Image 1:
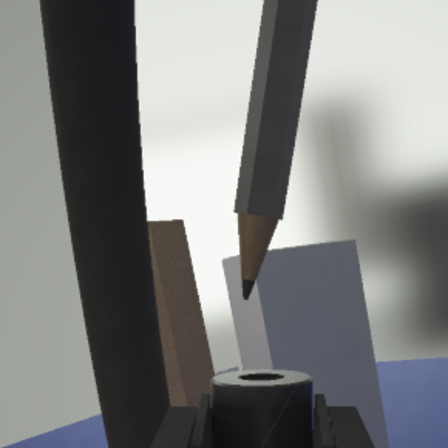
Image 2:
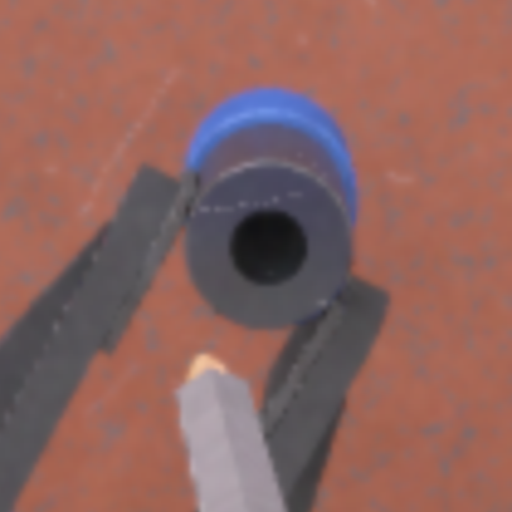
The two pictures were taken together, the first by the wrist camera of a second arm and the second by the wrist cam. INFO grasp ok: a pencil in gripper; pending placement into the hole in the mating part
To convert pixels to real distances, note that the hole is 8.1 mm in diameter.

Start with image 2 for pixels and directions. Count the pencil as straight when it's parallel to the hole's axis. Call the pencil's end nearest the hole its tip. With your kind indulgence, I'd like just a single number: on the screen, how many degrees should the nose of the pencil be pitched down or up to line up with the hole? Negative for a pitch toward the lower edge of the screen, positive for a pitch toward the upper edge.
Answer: -7°
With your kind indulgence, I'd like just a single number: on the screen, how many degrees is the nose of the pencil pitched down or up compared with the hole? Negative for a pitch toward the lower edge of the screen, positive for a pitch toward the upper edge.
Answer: +7°
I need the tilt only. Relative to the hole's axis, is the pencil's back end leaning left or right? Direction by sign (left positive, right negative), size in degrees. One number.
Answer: -7
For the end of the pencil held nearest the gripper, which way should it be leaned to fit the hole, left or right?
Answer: left
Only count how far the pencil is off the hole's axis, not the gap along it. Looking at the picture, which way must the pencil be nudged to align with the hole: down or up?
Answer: Up
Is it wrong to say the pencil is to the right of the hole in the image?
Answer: Yes
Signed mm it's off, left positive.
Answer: 6.6 mm
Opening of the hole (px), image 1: (261,376)
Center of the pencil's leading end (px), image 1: (245,299)
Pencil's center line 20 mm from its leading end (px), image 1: (265,165)
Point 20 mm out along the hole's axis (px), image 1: (259,260)
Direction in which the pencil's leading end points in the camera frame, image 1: [-0.16, 0.97, 0.20]
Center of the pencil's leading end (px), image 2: (201,353)
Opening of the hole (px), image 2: (268,247)
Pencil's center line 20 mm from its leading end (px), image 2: (222,436)
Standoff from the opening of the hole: 13.7 mm
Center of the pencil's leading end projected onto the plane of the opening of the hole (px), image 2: (205,320)
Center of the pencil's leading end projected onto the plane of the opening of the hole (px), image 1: (247,387)
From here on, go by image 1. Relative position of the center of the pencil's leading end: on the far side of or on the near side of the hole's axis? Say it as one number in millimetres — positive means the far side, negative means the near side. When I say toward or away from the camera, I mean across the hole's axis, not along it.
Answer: -9.8
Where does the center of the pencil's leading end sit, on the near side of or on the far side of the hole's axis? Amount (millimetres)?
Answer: Near side, 9.8 mm
